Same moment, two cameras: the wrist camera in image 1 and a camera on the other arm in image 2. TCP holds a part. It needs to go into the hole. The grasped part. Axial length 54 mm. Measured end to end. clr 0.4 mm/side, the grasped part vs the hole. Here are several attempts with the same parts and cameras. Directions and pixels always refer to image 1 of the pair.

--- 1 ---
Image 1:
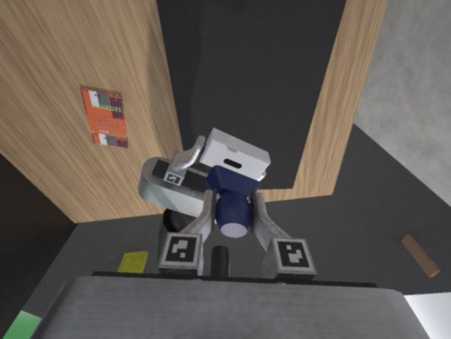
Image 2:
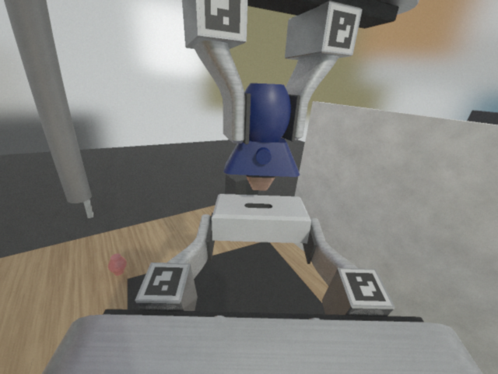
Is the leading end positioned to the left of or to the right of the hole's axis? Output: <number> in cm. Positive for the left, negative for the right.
0.02
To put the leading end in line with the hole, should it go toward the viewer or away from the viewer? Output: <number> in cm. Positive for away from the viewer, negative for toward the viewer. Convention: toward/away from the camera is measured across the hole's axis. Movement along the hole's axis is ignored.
-0.03
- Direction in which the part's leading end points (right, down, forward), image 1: [0.02, -0.62, 0.78]
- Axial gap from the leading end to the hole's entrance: 1.09 cm

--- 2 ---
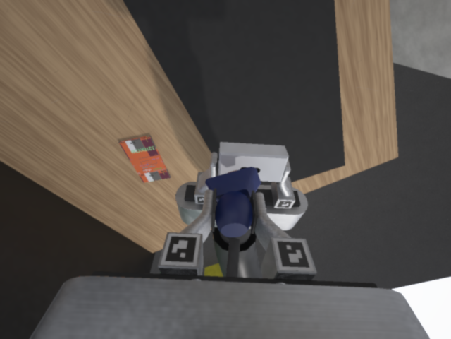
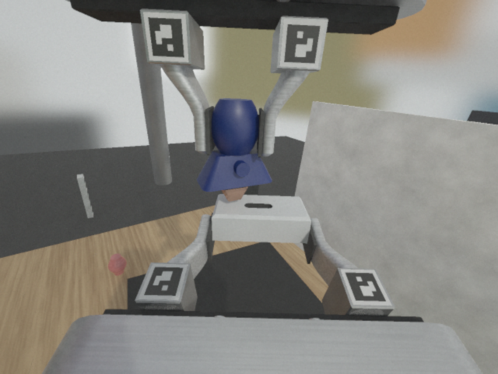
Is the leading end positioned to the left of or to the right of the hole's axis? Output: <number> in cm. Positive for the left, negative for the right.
1.40
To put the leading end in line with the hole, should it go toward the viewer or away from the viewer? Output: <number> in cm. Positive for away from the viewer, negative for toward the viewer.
0.23
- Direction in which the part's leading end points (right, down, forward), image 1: [0.02, -0.62, 0.78]
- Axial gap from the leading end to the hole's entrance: 0.37 cm

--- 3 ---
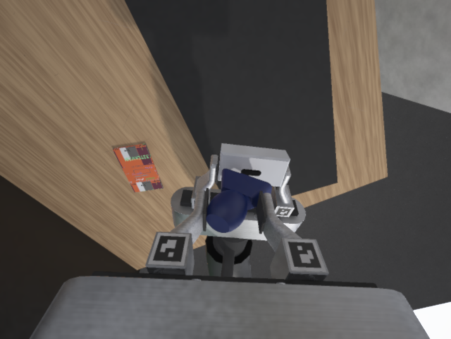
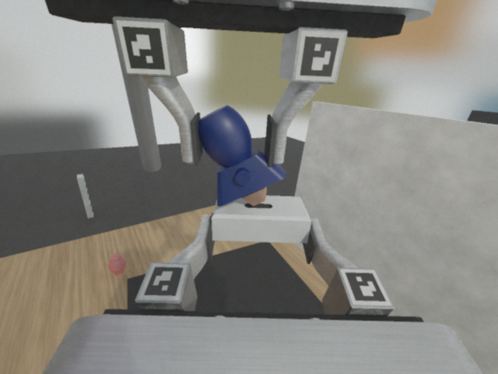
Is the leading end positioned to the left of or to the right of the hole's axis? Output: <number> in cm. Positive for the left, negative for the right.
0.09
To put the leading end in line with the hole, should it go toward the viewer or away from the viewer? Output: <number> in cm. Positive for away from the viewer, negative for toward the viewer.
-0.24
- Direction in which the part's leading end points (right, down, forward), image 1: [0.46, -0.47, 0.75]
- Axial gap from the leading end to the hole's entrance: 0.36 cm

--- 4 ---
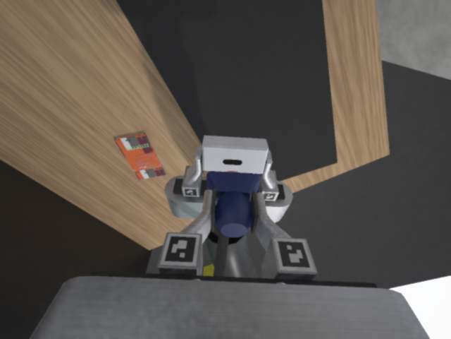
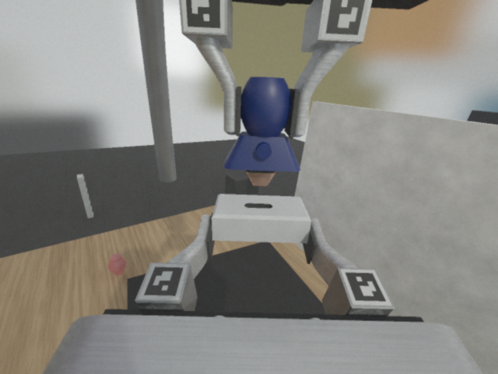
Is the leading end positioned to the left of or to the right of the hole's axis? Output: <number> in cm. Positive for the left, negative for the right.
0.00
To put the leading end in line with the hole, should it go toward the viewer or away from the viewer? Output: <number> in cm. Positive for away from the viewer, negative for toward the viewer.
0.00
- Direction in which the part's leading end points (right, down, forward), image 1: [0.02, -0.62, 0.78]
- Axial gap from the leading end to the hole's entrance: 1.35 cm
